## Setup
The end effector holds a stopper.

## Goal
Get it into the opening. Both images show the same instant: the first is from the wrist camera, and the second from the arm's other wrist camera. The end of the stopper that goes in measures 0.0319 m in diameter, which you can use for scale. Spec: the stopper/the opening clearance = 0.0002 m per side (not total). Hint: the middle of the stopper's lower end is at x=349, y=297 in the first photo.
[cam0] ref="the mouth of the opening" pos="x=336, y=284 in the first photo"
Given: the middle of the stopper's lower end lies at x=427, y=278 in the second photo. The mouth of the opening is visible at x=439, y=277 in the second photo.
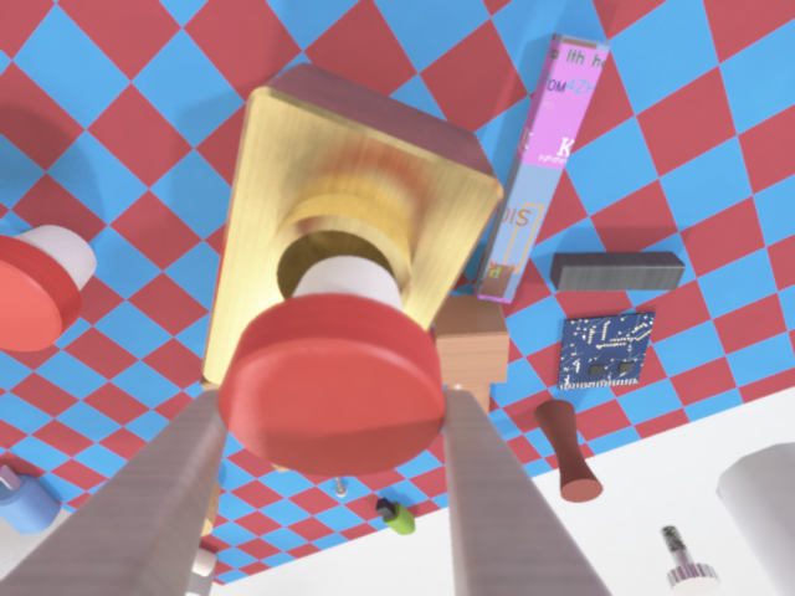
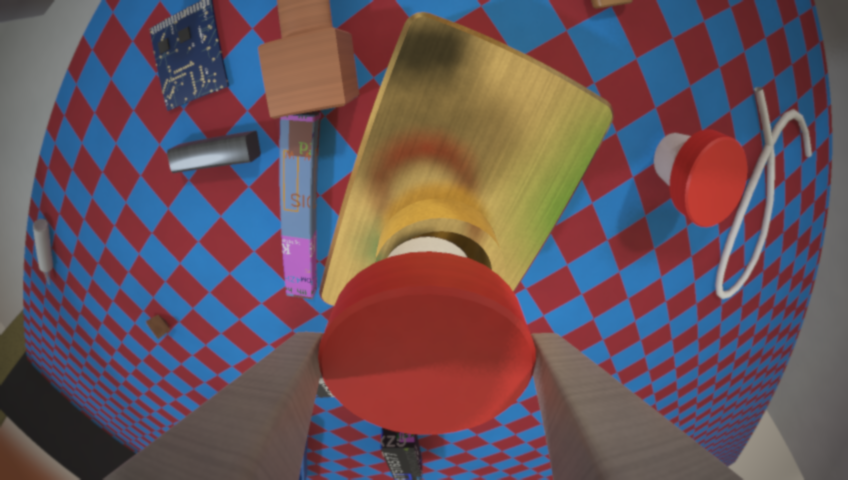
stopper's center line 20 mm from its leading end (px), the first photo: x=341, y=352
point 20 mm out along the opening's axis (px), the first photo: x=324, y=331
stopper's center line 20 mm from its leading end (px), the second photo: x=427, y=321
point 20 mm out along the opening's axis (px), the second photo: x=443, y=323
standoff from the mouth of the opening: 3.2 mm
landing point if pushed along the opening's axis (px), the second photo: x=427, y=271
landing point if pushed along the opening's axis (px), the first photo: x=350, y=291
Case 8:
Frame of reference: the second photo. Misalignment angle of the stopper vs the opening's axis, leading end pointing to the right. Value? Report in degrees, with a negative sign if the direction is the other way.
1
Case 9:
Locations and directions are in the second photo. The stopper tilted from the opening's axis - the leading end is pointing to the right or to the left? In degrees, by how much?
1 degree right
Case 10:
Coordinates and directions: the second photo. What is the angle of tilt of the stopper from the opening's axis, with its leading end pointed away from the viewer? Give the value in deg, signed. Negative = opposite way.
5
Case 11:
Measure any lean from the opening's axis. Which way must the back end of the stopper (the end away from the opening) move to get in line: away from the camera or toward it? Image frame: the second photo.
Away from the camera
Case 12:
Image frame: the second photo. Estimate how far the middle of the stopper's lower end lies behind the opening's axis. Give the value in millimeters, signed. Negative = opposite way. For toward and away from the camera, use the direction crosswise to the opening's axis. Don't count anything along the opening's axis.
-2.4
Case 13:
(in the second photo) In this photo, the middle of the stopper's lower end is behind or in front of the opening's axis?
in front
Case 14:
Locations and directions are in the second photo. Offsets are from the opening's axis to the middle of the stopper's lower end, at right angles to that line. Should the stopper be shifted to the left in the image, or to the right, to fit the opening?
It should be shifted to the right.
